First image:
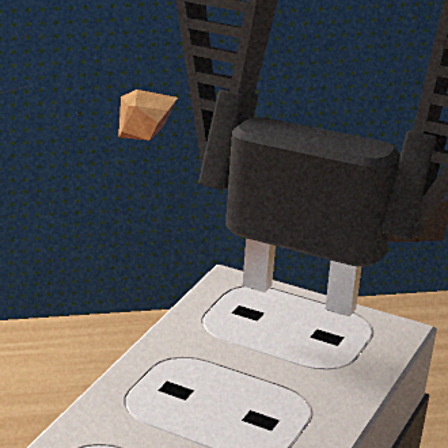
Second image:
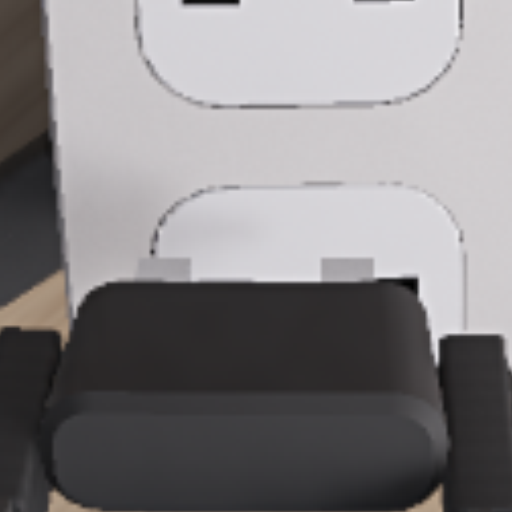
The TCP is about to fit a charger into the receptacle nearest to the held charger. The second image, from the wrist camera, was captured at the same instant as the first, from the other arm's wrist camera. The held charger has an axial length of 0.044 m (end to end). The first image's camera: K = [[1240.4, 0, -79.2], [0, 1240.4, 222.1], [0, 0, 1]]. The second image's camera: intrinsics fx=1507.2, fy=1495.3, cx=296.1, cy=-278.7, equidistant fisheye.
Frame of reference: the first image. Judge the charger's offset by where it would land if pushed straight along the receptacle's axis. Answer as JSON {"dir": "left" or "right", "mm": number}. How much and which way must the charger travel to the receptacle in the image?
{"dir": "left", "mm": 1.9}

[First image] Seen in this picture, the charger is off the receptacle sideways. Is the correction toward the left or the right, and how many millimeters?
Toward the left, 1.9 mm

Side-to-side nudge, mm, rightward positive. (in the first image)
-1.9 mm

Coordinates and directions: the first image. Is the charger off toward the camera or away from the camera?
toward the camera

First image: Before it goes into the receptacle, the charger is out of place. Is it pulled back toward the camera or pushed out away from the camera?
Pulled back
